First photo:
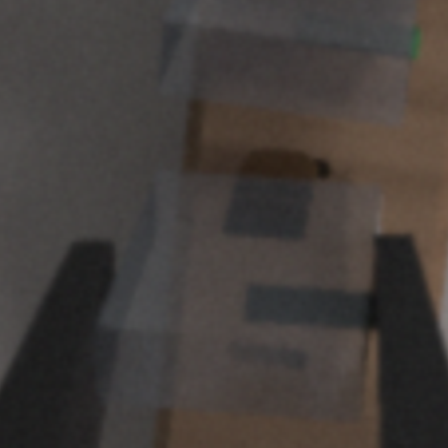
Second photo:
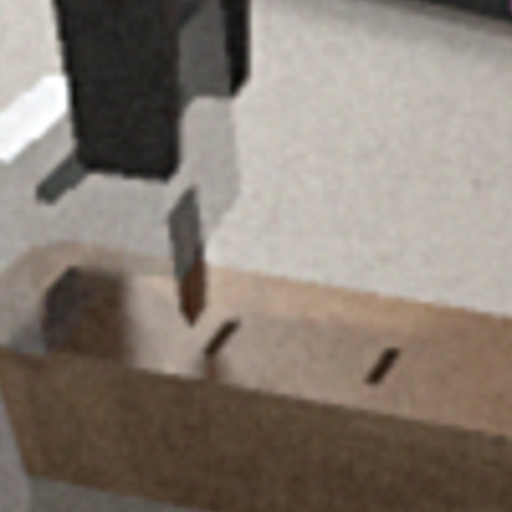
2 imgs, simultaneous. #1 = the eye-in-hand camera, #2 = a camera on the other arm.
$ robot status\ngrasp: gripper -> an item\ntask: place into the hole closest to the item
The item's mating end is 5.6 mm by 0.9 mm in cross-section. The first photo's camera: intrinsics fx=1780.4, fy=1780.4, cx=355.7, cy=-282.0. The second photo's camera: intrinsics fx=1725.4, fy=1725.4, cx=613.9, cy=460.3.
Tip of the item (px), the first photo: [283, 152]
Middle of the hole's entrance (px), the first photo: [289, 164]
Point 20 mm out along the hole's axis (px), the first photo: [256, 303]
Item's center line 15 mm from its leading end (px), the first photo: [258, 252]
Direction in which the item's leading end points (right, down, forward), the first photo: [0.07, -0.21, 0.98]
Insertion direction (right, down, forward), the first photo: [0.07, -0.21, 0.98]
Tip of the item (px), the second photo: [197, 317]
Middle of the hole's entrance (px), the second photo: [221, 336]
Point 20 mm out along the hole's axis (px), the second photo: [197, 145]
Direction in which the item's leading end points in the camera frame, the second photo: [-0.03, 0.79, 0.61]
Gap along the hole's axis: 2.1 mm
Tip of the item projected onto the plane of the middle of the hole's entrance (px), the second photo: [199, 336]
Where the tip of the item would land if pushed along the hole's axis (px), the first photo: [286, 140]
